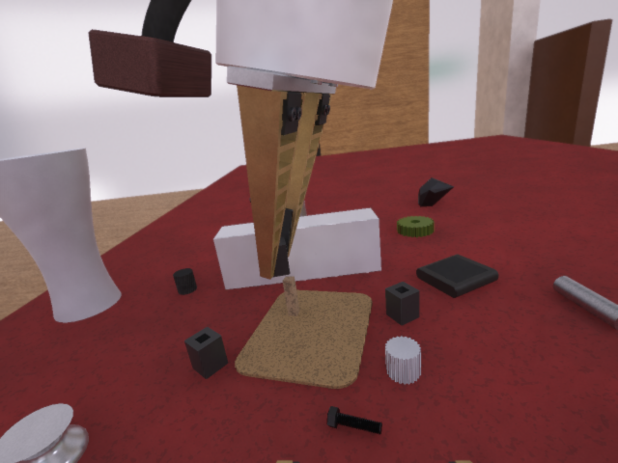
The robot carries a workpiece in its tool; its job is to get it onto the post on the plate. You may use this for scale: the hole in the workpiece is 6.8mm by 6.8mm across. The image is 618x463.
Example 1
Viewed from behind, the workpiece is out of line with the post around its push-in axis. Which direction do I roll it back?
Clockwise

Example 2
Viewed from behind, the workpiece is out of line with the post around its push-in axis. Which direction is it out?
Counterclockwise

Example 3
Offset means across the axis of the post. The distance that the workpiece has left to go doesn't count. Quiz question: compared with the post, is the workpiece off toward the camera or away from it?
Toward it

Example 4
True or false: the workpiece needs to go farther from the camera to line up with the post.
True

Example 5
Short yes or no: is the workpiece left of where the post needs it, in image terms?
Yes

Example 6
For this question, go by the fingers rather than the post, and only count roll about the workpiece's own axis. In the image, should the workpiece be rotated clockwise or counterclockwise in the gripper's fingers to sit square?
clockwise

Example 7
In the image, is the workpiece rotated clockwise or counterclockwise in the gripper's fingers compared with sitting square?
counterclockwise
